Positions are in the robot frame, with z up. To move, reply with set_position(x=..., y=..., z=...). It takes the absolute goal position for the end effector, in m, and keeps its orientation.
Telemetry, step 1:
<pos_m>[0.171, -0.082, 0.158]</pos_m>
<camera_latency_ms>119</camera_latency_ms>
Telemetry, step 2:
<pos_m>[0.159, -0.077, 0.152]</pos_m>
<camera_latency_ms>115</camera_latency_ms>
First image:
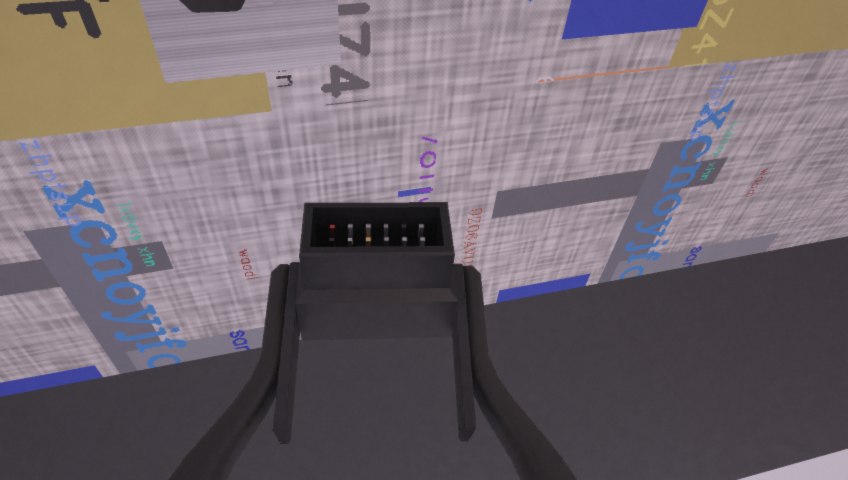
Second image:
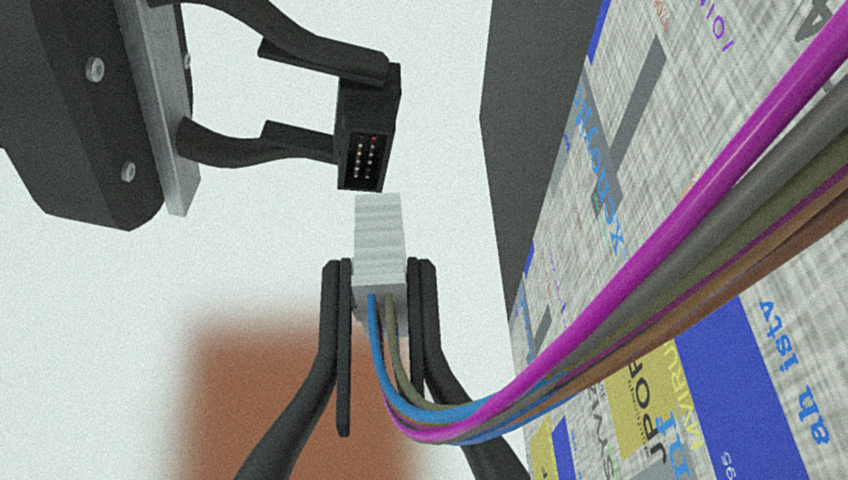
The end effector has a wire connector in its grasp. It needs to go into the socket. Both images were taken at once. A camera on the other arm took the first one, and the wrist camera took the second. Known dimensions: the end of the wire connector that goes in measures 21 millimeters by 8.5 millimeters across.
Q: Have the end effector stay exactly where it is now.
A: set_position(x=0.159, y=-0.077, z=0.152)
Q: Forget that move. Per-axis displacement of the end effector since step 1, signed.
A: [-0.012, 0.005, -0.006]
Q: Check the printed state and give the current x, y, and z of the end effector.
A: [0.159, -0.077, 0.152]
